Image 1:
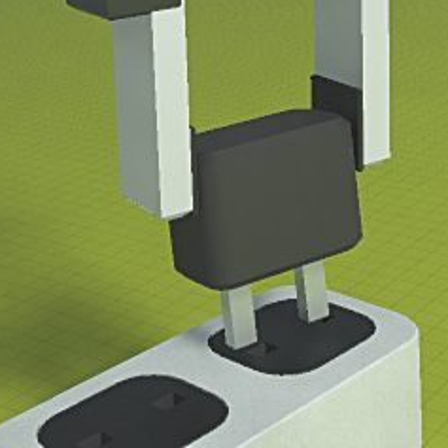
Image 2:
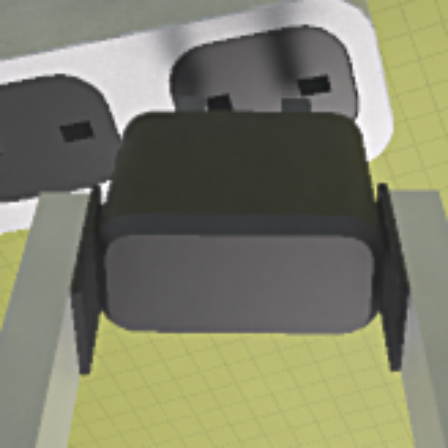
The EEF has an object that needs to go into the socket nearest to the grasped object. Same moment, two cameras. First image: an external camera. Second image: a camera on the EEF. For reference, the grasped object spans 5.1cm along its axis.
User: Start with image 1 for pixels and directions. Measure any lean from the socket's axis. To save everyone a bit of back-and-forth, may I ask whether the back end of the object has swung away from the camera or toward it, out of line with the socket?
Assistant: Away

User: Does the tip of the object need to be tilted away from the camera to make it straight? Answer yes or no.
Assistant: yes

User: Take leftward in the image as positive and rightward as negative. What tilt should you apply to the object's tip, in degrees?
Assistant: 3.7°

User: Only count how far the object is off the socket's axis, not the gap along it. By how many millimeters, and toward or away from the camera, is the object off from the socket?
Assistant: 3 mm toward the camera.

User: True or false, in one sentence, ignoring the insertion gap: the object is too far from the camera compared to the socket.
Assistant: False, it is not too far from the camera.

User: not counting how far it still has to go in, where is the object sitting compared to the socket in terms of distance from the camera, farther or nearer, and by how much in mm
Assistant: nearer, 3 mm

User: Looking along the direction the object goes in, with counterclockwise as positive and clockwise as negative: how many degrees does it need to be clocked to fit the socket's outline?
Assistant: 13.1°

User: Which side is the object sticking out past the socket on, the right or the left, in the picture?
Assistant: left
